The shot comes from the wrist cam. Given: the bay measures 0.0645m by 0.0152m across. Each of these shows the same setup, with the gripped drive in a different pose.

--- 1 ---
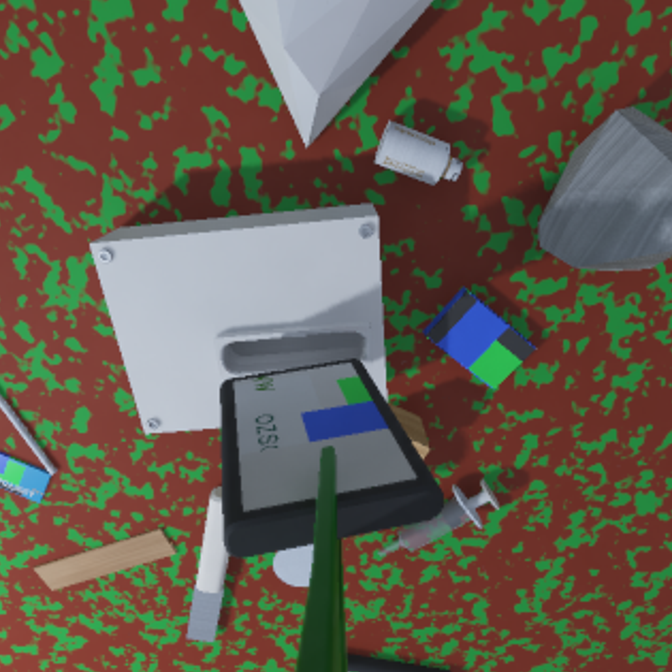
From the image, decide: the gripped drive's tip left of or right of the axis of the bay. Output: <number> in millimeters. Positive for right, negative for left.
+1.4

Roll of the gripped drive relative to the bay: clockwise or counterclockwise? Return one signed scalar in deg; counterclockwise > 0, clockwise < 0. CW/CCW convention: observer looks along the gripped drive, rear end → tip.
0

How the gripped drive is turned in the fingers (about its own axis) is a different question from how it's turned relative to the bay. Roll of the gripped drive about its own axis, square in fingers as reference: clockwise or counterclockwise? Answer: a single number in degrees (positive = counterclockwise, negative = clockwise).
0
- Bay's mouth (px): (294, 353)

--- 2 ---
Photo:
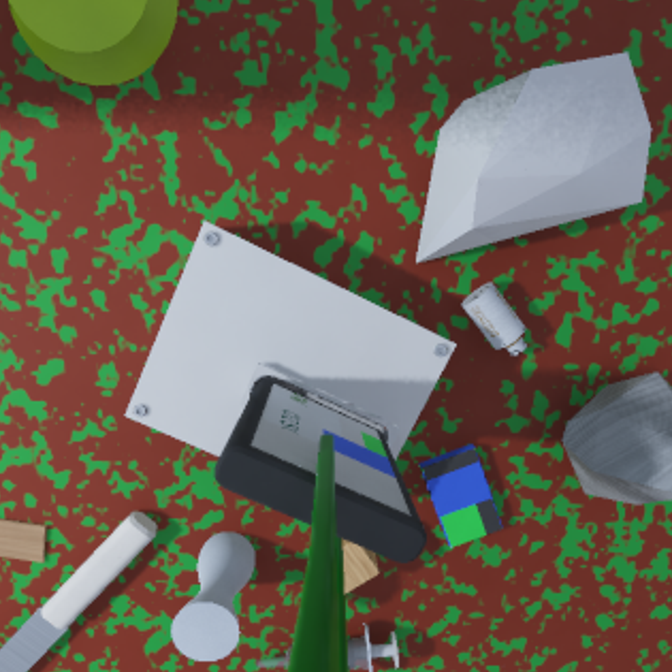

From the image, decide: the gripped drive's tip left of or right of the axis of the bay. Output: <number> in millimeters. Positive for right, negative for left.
-0.7

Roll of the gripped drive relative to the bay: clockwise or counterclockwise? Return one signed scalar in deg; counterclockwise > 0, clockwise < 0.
0

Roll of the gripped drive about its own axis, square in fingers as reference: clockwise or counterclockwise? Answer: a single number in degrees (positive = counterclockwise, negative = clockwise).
-31
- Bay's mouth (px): (320, 417)

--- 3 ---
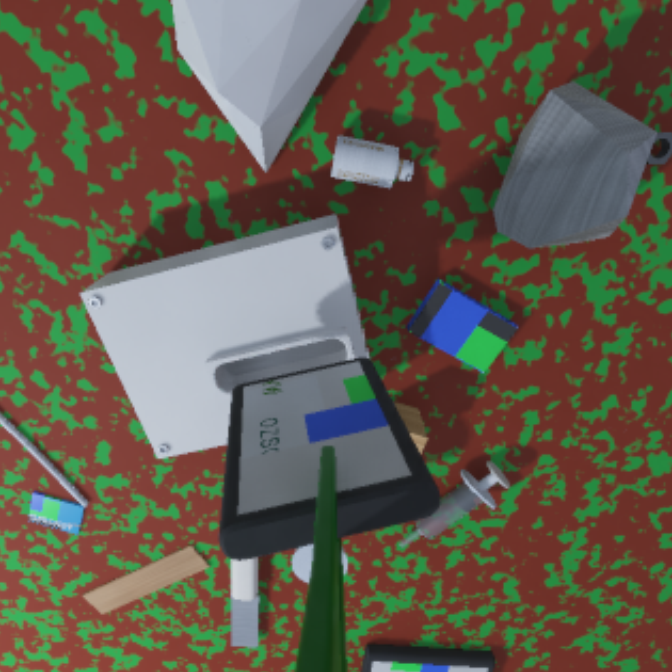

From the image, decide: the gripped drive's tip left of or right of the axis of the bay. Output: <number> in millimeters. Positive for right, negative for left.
+11.3

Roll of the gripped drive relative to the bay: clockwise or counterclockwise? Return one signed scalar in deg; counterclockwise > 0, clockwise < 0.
-3

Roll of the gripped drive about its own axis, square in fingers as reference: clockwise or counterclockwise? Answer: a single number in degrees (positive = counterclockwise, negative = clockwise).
+5
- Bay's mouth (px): (280, 366)

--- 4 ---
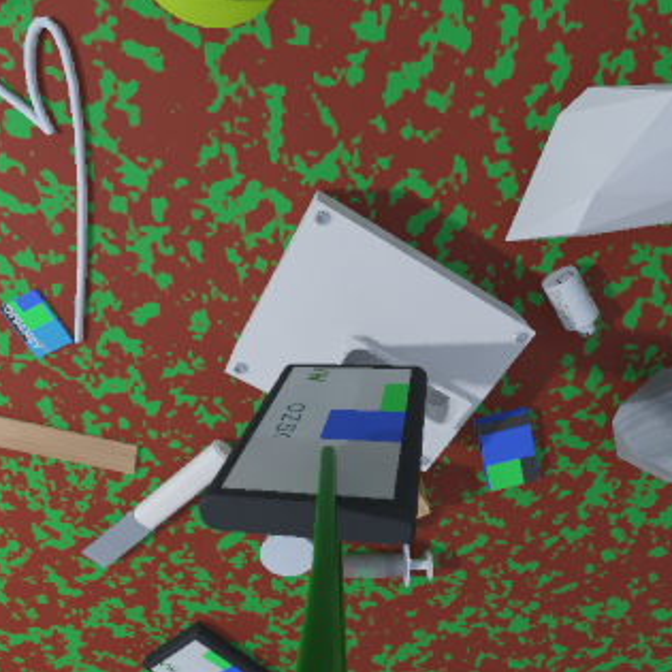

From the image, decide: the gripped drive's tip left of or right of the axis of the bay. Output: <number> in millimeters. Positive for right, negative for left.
-21.0

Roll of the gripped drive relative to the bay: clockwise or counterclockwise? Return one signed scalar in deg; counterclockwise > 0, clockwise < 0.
+33

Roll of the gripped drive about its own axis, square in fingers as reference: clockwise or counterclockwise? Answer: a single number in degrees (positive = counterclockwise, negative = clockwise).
-2
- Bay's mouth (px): (402, 388)
